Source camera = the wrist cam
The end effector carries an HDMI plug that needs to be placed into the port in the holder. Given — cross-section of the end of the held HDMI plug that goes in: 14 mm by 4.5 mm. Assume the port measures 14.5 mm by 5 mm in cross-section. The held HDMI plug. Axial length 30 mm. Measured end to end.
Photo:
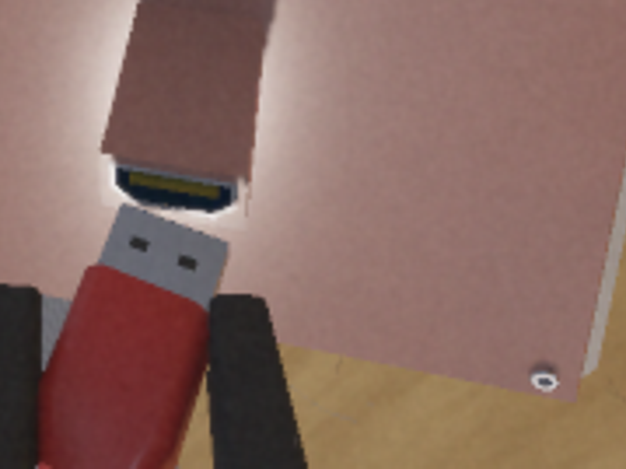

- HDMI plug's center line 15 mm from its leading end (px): (132, 352)
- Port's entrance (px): (172, 191)
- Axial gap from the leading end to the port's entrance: 2.7 mm
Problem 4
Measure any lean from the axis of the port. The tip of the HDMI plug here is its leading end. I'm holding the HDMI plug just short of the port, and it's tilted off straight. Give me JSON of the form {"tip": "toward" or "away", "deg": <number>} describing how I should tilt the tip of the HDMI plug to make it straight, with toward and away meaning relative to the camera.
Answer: {"tip": "away", "deg": 13}
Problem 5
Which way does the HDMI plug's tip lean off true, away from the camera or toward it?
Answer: Toward
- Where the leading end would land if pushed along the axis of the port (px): (178, 211)
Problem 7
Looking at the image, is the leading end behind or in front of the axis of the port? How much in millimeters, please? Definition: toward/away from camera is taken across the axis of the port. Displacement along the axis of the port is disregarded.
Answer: 3.1 mm behind
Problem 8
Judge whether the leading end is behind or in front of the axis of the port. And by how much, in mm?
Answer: 3.1 mm behind
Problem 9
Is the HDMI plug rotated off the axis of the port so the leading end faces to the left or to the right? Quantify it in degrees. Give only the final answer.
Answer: 10° right
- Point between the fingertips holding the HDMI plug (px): (124, 343)
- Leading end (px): (175, 230)
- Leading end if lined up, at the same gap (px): (169, 210)
